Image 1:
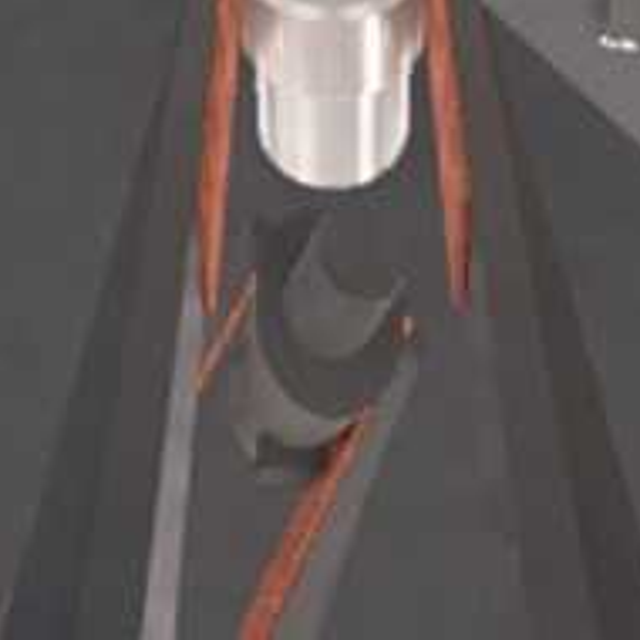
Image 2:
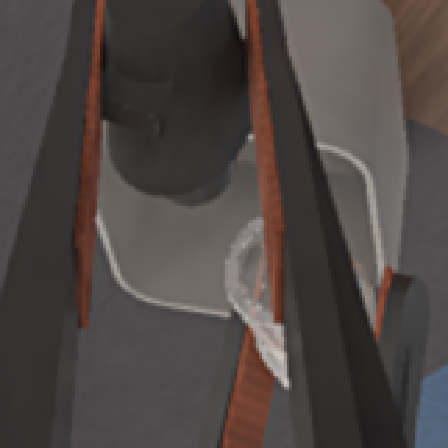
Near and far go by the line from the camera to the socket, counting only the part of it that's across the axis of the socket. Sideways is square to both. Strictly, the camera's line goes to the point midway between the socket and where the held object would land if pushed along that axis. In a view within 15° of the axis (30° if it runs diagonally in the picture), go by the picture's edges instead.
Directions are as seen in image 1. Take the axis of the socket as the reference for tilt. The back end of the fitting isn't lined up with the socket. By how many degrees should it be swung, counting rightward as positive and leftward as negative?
+16°
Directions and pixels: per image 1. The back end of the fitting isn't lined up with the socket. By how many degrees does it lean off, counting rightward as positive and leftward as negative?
-16°
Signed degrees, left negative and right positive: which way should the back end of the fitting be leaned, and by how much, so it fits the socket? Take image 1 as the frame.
+16°
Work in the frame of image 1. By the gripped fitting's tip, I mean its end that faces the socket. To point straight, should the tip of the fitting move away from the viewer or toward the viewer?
away
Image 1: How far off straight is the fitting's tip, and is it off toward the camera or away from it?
8°, toward the camera
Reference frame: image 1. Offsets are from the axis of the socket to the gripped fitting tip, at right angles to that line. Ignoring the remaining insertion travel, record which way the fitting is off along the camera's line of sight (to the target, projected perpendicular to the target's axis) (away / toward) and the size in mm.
Away, 1 mm
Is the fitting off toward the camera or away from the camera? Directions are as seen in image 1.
away from the camera
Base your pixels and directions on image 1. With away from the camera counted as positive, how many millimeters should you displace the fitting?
-1 mm
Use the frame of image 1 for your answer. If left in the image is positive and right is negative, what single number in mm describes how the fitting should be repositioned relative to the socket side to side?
+3 mm
